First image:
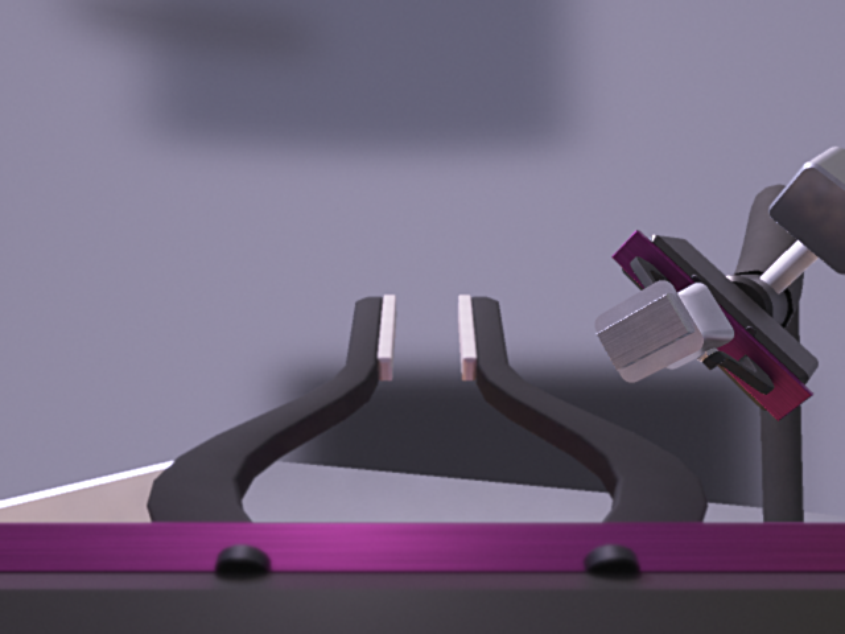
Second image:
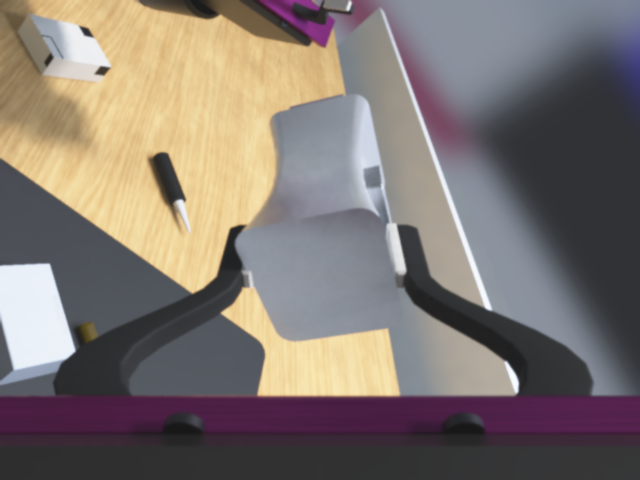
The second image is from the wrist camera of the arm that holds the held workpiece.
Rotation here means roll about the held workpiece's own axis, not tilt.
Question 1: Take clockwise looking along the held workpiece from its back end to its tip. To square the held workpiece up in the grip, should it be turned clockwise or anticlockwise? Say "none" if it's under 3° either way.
Clockwise
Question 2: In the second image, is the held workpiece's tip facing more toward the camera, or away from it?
Away
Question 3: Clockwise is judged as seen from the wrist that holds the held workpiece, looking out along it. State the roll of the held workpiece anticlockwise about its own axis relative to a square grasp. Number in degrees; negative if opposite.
14.5
